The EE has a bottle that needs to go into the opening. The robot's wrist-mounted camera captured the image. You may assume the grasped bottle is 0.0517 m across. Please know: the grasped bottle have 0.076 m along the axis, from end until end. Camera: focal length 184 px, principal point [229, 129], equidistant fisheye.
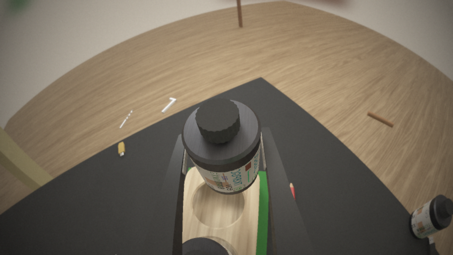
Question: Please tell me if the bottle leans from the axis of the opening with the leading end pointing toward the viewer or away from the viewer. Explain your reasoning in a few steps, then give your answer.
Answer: If it were straight, the bottle would be seen about 30° from end-on
It's seen about 25° from end-on
Its rear end leans 30 - 25 = 5° toward the viewer, so its leading end points away from the viewer
=> Away

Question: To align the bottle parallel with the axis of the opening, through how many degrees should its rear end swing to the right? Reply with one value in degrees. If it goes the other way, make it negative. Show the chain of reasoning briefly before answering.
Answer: Leading end at [230, 168]
50 mm back along its center line: [222, 138]
If it were straight, that would be at [223, 133]
The difference has a component of 2.0 px to the left
At about 1.43 px/mm, that's 2.0 / 1.43 = 1.4 mm
Its rear end leans asin(1.4 / 50) = 2° that way, so its leading end points to the right
=> 2

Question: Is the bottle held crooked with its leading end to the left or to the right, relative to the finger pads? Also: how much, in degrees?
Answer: 0°

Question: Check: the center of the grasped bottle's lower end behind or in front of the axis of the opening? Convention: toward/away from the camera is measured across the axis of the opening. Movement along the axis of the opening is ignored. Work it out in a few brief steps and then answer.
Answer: Leading end at [230, 168], opening at [217, 202]
Gap along the axis ≈ 54.1 mm
Pushed straight in, it lands at [234, 191]
Its miss has a component of 5.2 px away from the viewer
Scale that way ≈ 0.79 px/mm
Offset = 5.2 / 0.79 = 6.6 mm
=> Behind
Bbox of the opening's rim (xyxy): [192, 178, 244, 227]
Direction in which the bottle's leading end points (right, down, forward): [0.10, 0.60, 0.80]
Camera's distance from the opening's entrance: 21.6 cm
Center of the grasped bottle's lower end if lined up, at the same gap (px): [208, 182]
